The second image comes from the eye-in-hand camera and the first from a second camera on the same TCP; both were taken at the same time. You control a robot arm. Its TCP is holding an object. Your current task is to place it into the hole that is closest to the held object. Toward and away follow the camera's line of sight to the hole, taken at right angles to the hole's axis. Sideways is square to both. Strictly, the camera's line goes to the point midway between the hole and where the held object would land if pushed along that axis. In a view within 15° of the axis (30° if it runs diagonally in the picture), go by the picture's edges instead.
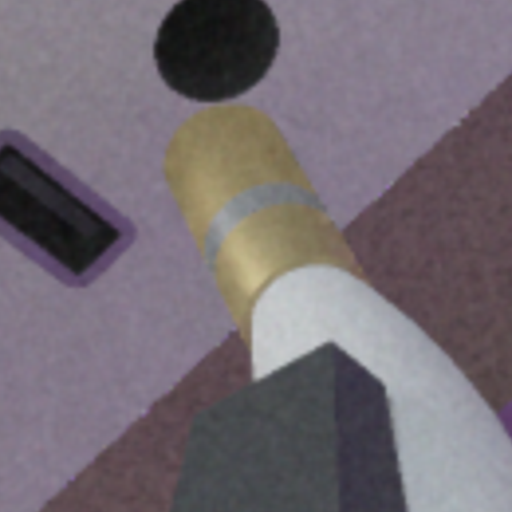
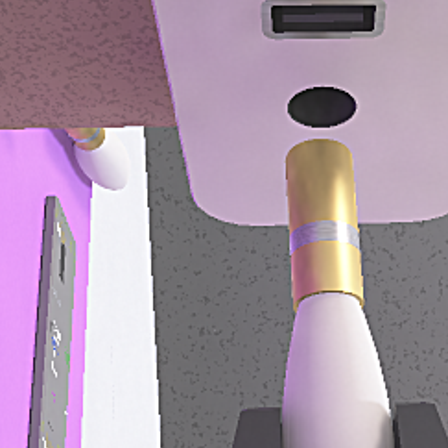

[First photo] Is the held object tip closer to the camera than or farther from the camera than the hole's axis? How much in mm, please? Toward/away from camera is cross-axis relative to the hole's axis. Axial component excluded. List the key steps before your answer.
The first photo: leading end at [223, 156], hole at [217, 44]
The second photo: leading end at [318, 156], hole at [322, 107]
Let g be the gap along the axis, d the offset away from the first photo's camera, and s the offset to the right in the first photo
s ≈ -3.6 mm
In the first photo it looks 6.7 mm out along the axis: 0.51 g + 0.86 d + 0.02 s = 6.7
In the second photo it looks 6.0 mm out along the axis: 0.82 g - 0.18 d + 0.54 s = 6.0
Solving: g = 10.1 mm, d = 1.9 mm
Answer: farther, 1.9 mm

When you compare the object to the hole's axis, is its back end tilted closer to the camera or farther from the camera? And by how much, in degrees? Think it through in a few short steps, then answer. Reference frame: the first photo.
Leading end at [223, 156]
30 mm back along its center line: [354, 399]
If it were straight, that would be at [360, 404]
The difference has a component of 7.2 px closer to the camera
At about 12.9 px/mm, that's 7.2 / 12.9 = 0.6 mm
Its back end leans asin(0.6 / 30) = 1° that way, so its leading end points farther from the camera
Answer: closer, 1°

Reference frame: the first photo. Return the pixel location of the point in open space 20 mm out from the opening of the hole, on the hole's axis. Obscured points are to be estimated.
[299, 182]

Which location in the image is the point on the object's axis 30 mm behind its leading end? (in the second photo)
[333, 376]

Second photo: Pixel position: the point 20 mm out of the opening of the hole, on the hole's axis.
[328, 241]

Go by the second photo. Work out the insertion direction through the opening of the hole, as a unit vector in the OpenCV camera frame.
[-0.05, -0.94, 0.32]

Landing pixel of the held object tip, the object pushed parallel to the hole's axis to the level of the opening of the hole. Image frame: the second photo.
[315, 89]

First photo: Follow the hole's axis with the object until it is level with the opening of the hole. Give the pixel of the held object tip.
[185, 89]
